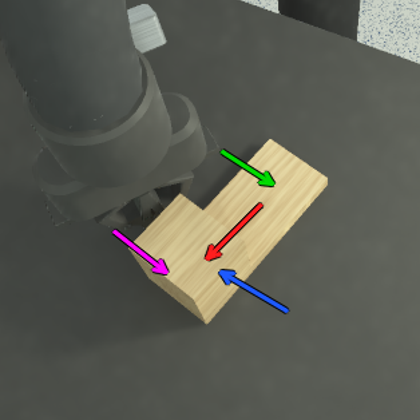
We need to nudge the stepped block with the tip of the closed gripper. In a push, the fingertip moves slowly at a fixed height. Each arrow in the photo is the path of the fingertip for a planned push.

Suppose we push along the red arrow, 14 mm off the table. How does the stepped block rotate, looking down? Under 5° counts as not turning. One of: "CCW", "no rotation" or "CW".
no rotation
